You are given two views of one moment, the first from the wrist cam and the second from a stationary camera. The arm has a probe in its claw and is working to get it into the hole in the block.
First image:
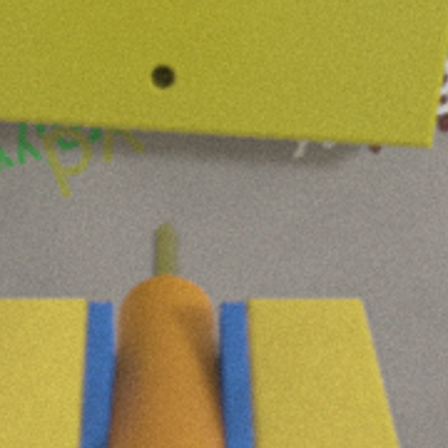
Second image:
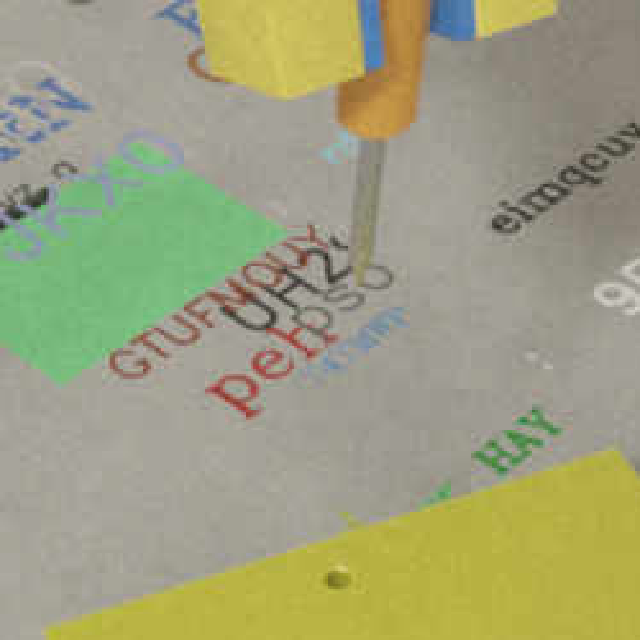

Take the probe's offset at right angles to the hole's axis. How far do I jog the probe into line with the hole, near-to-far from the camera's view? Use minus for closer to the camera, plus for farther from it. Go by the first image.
-2.4 mm

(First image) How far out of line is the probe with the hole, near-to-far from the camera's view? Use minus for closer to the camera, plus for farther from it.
+2.4 mm

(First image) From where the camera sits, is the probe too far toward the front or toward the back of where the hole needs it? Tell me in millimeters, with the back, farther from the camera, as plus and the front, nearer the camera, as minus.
+2.4 mm
